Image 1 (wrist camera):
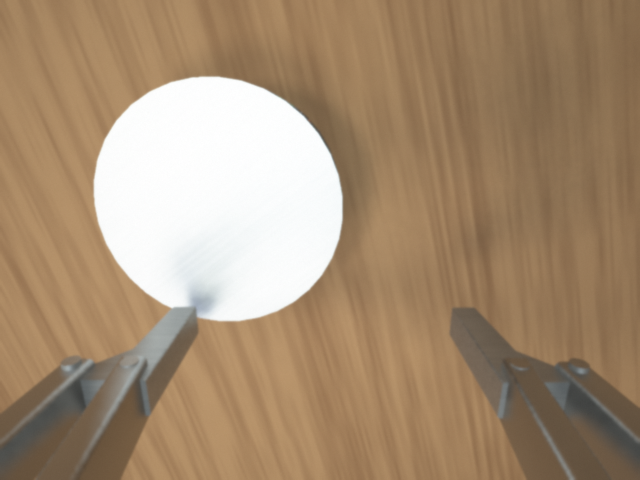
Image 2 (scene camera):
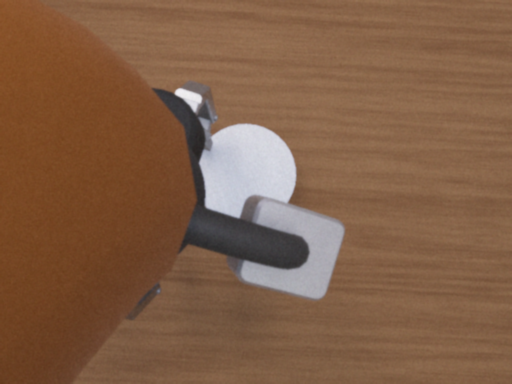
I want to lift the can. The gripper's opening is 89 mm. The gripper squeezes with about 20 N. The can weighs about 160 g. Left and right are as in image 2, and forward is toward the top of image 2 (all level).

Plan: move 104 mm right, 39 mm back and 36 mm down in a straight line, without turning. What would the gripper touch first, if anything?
The can
